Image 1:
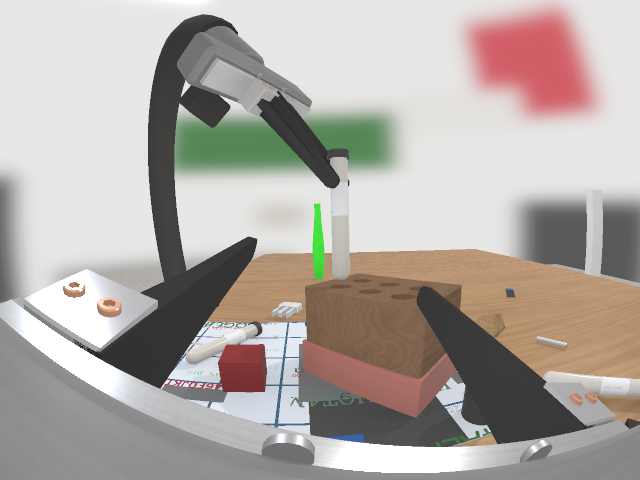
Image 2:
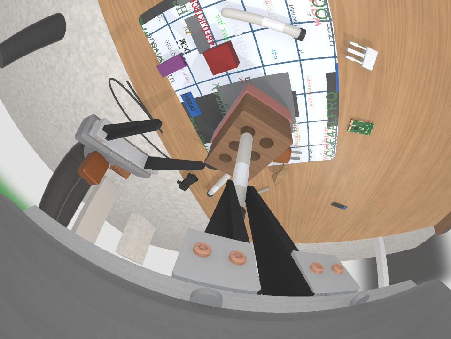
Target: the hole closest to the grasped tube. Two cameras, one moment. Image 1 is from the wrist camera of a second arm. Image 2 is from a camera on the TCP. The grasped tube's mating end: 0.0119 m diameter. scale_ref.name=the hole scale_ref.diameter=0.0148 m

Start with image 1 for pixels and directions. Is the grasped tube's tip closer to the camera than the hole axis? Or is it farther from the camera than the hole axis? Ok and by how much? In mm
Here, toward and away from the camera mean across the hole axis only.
0 mm

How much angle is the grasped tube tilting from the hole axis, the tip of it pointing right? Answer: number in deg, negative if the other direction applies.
0

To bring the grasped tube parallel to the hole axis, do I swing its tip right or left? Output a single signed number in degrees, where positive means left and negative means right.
0
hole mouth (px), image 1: (341, 286)
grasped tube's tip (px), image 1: (341, 279)
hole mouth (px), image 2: (247, 132)
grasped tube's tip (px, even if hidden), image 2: (247, 134)
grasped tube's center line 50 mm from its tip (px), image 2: (241, 173)
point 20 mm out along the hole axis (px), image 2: (245, 145)
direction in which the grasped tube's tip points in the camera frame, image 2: [0.18, -0.74, 0.65]
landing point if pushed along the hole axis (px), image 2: (247, 132)
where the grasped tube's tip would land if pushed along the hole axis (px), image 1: (341, 286)

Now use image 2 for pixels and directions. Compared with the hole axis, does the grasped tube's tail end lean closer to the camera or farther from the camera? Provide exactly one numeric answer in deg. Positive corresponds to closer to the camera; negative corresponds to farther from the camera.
0

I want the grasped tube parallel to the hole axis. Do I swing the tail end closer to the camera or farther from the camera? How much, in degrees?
0°

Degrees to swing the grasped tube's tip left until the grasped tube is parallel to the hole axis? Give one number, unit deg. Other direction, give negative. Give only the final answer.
0
